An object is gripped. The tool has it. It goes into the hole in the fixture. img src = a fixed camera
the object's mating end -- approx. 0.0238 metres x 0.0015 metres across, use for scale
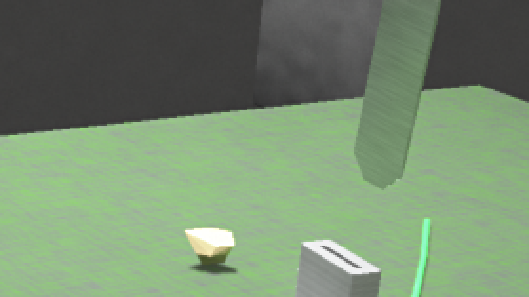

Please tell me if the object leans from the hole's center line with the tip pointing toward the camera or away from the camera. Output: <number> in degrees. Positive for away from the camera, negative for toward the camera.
6

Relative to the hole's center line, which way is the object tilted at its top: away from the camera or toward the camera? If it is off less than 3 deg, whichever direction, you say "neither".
toward

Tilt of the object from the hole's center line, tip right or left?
left

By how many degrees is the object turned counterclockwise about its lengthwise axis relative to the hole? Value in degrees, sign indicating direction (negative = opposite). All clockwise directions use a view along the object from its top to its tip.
12

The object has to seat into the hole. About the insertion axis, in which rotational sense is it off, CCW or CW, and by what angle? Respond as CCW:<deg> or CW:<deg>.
CCW:12

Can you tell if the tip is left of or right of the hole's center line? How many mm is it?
8.5 mm right
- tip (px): (373, 184)
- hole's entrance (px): (340, 256)
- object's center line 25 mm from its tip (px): (387, 119)
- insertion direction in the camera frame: [-0.07, 0.89, 0.45]
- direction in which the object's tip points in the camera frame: [-0.12, 0.82, 0.55]
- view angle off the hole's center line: 71 deg
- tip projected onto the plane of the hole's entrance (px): (363, 258)
